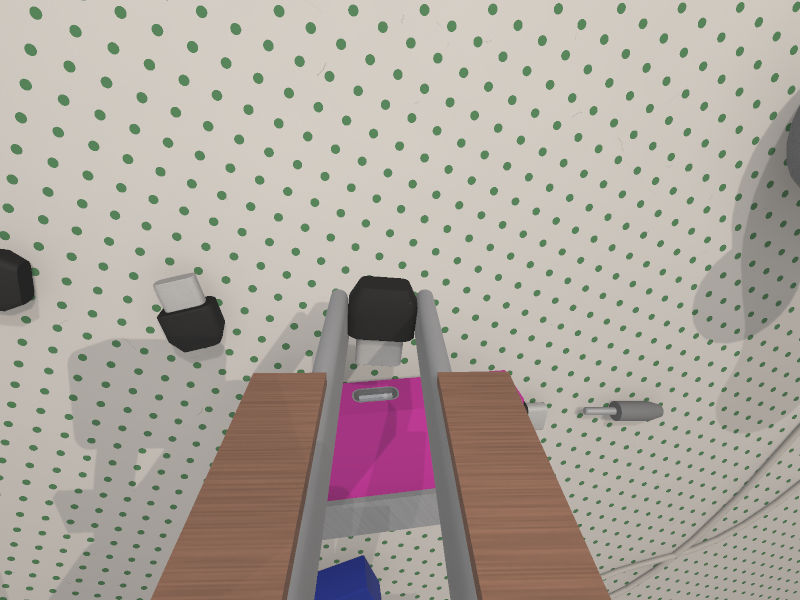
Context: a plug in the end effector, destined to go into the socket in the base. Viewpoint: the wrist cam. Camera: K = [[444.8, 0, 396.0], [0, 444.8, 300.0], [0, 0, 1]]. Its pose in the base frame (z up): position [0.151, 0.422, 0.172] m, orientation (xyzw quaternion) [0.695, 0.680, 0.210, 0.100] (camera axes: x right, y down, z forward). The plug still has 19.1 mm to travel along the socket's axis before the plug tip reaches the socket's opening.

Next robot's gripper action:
Swing the plug's back end 4.5 degrees left and 4.1 degrees to the far side, pivoting on its leading end. Twist it 7.3 degrees counterclockwise, as seen from its back end. Shift the plug 0.9 mm left and 6.8 mm to the far side. Then guide it straight in.

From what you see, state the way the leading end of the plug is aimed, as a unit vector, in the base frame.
[0.99, -0.07, -0.08]

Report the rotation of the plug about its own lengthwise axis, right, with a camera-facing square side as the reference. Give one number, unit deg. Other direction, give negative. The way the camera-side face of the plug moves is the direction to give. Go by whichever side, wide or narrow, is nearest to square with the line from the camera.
2.6
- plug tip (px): (377, 360)
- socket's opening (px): (375, 394)
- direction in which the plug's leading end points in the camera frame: [-0.09, 0.87, 0.49]
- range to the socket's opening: 16.8 cm
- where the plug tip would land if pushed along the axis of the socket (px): (378, 406)
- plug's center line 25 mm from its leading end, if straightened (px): (377, 292)
